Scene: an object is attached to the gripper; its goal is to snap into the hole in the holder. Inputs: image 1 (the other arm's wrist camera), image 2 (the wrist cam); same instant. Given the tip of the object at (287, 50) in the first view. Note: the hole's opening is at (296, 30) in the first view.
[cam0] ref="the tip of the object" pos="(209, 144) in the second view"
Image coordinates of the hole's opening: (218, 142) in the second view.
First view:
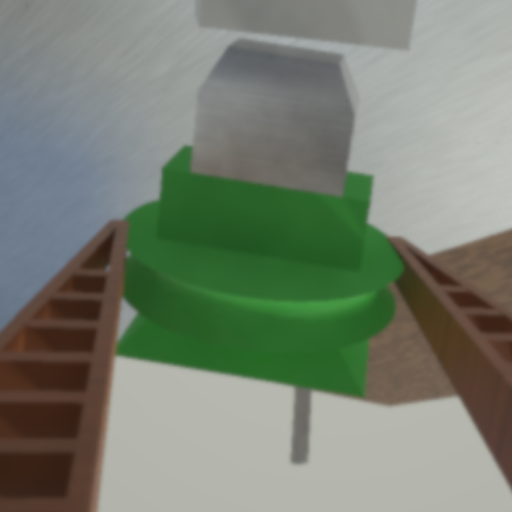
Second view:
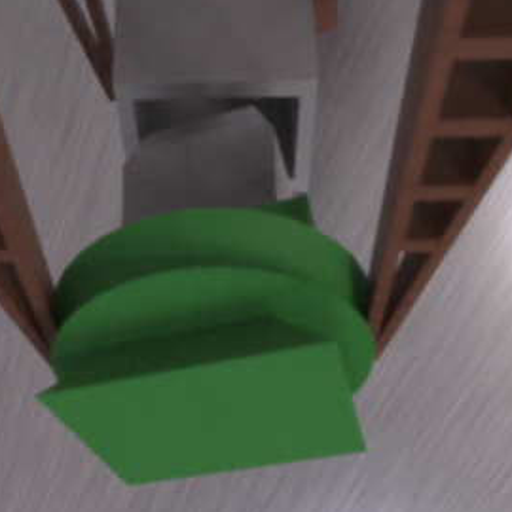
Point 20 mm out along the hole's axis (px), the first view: (283, 141)
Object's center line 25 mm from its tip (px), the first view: (271, 185)
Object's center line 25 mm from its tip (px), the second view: (211, 266)
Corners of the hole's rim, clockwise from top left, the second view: (132, 99), (300, 96), (294, 179), (144, 182)
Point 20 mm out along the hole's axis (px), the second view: (219, 232)
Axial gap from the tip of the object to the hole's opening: 3.3 mm
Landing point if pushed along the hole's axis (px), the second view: (209, 130)
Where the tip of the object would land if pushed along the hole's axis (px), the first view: (290, 31)
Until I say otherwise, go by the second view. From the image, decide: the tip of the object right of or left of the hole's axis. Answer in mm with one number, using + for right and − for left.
-1.6
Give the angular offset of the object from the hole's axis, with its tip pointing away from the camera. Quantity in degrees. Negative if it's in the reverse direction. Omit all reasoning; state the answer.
-2
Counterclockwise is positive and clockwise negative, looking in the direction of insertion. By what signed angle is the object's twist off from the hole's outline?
+16°
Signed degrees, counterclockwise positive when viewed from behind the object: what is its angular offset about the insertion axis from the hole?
+16
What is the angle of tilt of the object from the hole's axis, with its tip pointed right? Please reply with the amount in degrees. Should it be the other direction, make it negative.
0
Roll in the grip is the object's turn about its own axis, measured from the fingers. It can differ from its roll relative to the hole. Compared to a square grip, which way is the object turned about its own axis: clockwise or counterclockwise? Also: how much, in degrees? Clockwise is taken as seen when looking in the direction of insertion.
16 degrees counterclockwise
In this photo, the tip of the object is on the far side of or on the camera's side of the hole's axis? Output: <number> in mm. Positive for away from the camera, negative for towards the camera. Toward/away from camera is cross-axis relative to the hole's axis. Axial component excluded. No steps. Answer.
-2.4
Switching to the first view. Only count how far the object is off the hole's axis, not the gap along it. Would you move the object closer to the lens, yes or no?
No
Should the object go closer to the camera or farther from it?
Farther
